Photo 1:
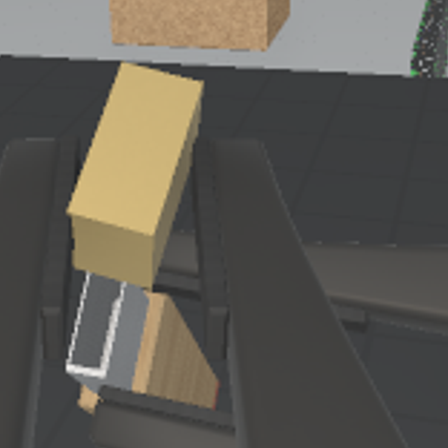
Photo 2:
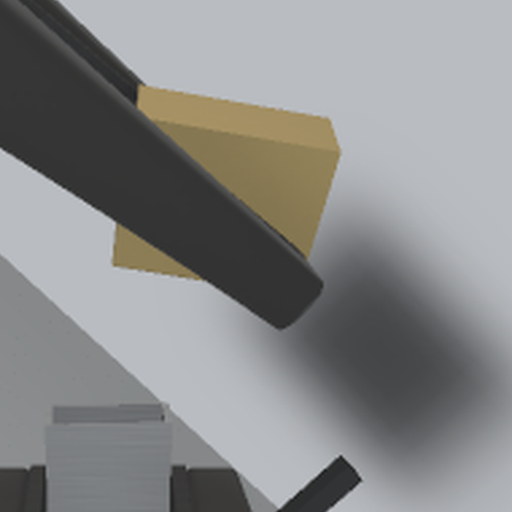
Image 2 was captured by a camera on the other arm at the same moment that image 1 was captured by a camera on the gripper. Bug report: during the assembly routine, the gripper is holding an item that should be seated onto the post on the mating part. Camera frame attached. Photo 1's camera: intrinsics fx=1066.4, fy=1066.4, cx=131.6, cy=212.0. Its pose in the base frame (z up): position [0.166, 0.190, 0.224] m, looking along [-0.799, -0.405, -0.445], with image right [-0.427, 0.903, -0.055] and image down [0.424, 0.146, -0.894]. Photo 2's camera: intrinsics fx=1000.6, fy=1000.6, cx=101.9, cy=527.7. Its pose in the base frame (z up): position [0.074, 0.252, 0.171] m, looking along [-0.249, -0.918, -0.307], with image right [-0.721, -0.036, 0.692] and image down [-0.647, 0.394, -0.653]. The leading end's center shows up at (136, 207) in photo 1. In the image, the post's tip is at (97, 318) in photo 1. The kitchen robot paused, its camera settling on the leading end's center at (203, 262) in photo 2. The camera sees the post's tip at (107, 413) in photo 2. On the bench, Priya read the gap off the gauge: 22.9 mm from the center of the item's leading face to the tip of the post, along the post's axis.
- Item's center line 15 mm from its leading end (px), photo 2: (234, 129)
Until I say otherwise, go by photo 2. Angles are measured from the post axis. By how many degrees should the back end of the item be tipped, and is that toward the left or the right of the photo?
9.2°, toward the left.
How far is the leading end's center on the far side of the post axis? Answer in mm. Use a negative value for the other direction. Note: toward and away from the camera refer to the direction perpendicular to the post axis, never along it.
-6.9
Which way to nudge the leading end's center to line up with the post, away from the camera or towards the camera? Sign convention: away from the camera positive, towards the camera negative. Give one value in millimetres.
6.9
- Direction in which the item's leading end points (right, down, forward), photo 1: [0.00, 0.43, 0.90]
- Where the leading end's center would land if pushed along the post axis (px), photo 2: (194, 440)
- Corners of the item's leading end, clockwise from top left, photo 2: (115, 228), (288, 257), (296, 297), (111, 267)
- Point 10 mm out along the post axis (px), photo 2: (107, 343)
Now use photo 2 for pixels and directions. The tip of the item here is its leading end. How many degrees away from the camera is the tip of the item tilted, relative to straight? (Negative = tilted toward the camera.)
7.6°
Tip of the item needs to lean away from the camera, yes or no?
No
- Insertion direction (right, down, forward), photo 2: [0.00, 0.84, 0.55]
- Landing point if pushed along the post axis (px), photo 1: (163, 258)
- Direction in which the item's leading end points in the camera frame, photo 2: [-0.15, 0.74, 0.65]
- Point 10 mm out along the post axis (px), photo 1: (82, 301)
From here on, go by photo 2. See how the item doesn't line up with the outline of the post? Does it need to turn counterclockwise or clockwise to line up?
counterclockwise
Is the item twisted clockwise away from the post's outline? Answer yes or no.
Yes
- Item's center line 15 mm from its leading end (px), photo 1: (137, 150)
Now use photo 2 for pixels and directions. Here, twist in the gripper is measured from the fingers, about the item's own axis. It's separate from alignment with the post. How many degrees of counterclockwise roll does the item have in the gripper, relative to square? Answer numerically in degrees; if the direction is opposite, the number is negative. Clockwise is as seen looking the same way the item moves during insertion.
-16.8
